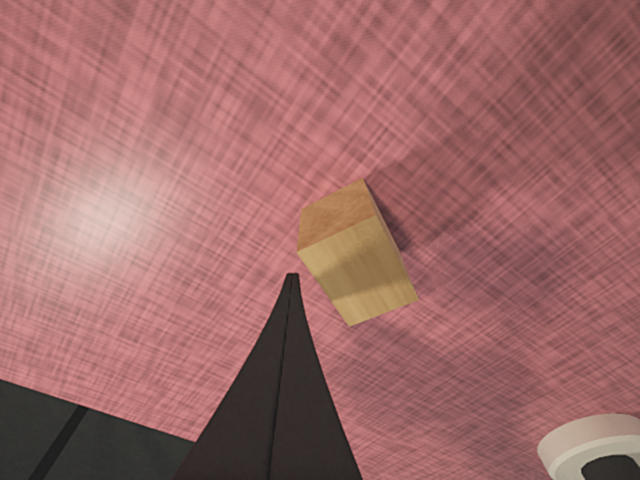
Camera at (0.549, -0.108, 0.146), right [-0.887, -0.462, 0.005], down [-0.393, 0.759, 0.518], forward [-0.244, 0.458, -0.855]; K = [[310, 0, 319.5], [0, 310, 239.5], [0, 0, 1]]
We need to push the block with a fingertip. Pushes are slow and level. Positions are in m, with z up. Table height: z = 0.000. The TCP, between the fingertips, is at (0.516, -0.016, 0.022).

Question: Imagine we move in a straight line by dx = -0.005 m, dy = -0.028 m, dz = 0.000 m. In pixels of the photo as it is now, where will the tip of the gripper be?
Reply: (328, 240)

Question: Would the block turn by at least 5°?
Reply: Yes.

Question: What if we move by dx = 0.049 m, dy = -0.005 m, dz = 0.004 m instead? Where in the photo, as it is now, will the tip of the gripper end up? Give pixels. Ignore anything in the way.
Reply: (197, 234)

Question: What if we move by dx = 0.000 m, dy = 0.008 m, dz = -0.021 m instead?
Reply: (289, 264)

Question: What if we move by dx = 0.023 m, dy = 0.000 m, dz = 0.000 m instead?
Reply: (250, 260)
